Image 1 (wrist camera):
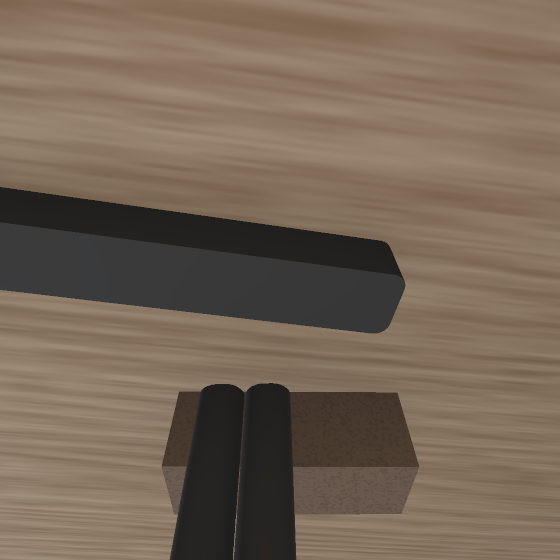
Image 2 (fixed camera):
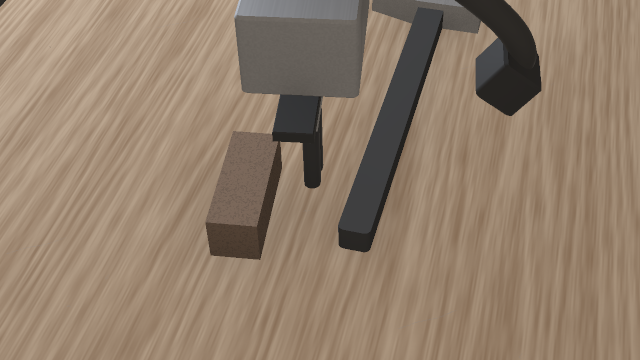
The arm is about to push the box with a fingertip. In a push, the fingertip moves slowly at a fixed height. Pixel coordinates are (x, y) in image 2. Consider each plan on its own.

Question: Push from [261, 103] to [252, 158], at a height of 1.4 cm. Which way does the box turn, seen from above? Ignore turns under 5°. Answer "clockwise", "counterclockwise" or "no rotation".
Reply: no rotation

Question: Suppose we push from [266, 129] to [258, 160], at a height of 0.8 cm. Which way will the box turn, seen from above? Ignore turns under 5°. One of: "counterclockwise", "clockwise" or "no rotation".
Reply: no rotation

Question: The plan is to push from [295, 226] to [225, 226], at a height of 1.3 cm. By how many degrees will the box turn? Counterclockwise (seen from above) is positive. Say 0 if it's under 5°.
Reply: -32

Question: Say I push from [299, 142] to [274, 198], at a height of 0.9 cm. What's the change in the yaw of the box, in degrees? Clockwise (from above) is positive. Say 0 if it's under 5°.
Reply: 0

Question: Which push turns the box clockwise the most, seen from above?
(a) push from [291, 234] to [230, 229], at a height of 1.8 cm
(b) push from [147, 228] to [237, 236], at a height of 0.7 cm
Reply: (a)

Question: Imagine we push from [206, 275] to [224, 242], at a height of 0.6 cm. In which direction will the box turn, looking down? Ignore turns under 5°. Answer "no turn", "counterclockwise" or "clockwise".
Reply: no turn

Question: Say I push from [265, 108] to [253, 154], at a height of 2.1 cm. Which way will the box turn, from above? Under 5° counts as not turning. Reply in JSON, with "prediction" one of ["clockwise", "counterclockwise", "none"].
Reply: {"prediction": "none"}

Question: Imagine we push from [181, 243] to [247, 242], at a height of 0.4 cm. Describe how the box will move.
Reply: It slides, and turns counterclockwise by about 30° (seen from above).

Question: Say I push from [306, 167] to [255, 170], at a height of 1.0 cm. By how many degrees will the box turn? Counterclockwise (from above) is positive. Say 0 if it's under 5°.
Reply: 21

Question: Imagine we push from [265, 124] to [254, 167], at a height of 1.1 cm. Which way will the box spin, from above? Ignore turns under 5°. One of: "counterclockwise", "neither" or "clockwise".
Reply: neither
